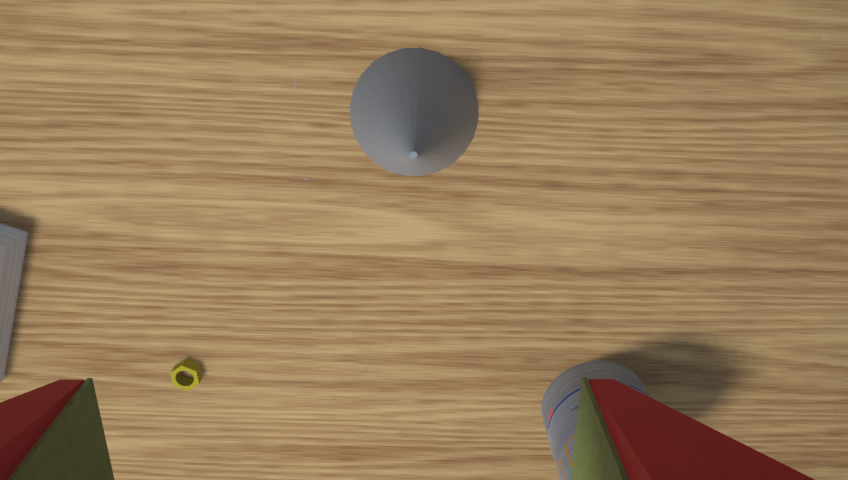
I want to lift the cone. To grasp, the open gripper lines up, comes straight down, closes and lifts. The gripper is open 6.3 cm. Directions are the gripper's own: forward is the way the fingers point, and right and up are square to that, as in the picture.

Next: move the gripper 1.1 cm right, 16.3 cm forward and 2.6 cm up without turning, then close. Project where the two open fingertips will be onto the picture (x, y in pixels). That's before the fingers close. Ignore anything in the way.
(327, 62) and (511, 62)

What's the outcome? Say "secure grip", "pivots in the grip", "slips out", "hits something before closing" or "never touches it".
never touches it
